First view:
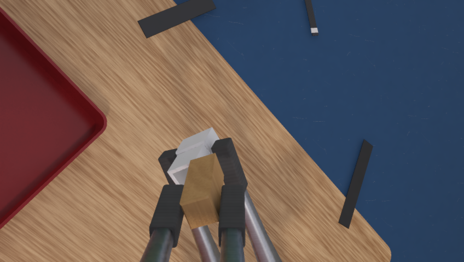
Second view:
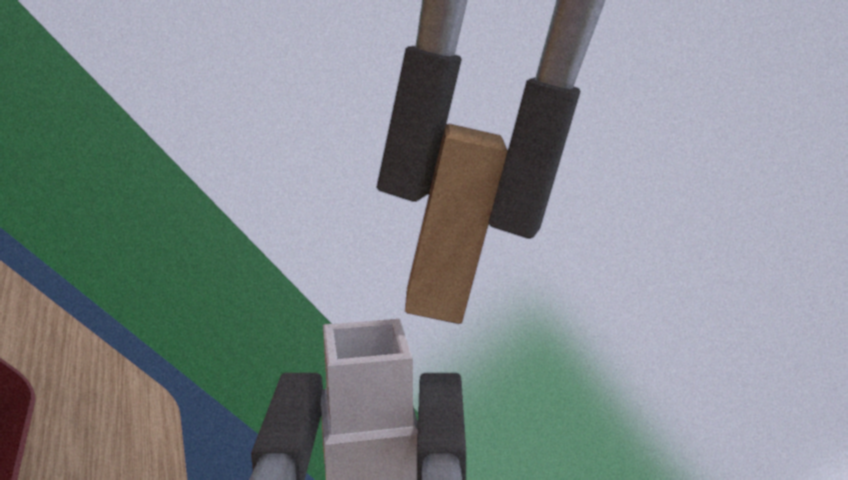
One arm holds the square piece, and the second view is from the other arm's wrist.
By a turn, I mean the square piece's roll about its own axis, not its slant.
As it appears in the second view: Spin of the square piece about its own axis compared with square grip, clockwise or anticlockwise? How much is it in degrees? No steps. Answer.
anticlockwise, 18°
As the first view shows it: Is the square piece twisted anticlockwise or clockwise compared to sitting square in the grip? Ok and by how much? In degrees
anticlockwise, 18°
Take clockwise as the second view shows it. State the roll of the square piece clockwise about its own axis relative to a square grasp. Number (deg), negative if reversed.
-18
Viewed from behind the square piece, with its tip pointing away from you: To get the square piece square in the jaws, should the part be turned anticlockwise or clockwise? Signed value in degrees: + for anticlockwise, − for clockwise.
-18
